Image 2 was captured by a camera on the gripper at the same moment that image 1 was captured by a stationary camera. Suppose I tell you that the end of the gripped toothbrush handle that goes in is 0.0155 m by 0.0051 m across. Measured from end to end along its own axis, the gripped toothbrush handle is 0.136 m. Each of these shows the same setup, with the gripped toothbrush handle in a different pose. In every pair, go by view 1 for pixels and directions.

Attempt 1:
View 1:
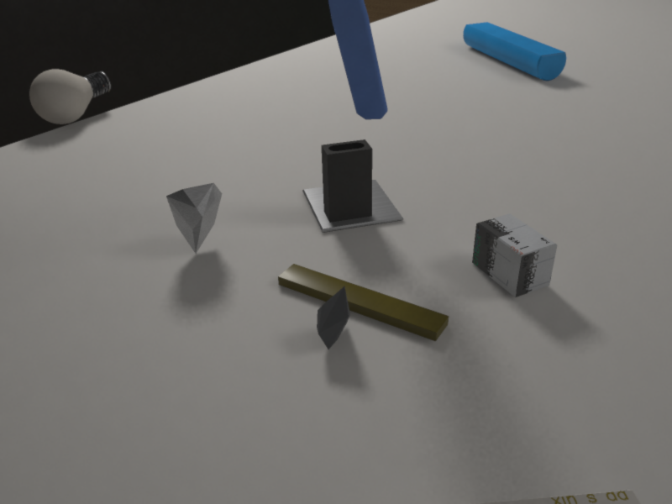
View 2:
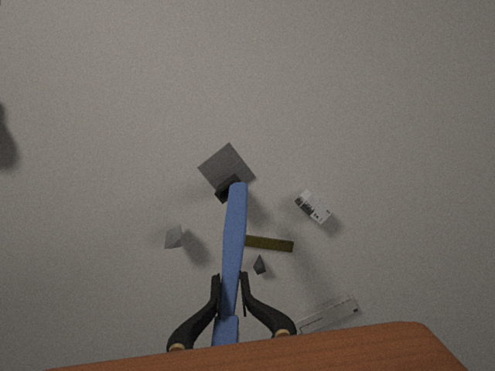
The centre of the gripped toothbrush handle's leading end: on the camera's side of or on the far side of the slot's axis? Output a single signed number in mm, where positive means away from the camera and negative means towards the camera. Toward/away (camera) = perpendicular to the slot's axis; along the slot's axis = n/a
6
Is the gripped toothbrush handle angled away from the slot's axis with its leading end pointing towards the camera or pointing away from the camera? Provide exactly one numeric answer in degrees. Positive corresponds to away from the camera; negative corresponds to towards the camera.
21
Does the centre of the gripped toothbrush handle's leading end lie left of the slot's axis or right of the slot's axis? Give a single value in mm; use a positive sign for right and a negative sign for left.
13
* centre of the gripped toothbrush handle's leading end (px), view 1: (373, 117)
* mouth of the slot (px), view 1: (346, 146)
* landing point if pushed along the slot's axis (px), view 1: (373, 141)
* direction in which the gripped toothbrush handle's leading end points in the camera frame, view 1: [0.22, 0.58, 0.79]

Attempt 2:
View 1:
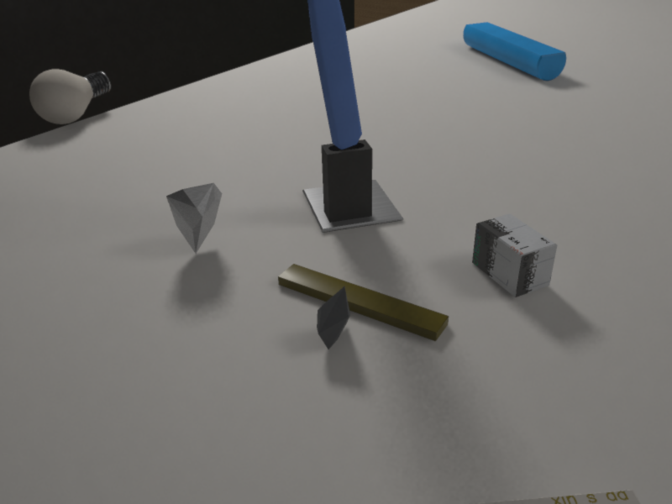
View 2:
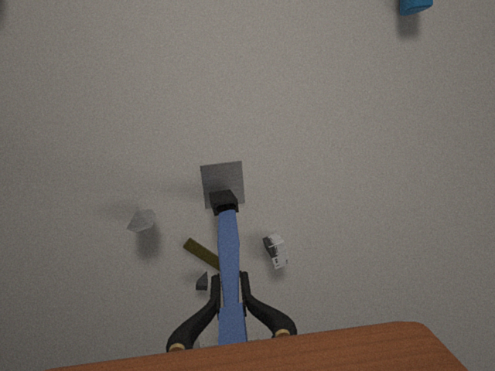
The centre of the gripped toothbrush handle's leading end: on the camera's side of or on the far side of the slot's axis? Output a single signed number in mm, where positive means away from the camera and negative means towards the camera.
-3
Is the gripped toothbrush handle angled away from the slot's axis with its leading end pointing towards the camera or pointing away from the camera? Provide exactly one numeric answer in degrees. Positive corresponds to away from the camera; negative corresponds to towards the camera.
5
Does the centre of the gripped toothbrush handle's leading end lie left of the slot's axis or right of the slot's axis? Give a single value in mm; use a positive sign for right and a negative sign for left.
1
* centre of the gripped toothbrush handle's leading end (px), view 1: (348, 145)
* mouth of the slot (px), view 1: (346, 146)
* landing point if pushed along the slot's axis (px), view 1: (348, 149)
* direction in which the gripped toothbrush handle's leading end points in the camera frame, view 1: [0.17, 0.78, 0.60]
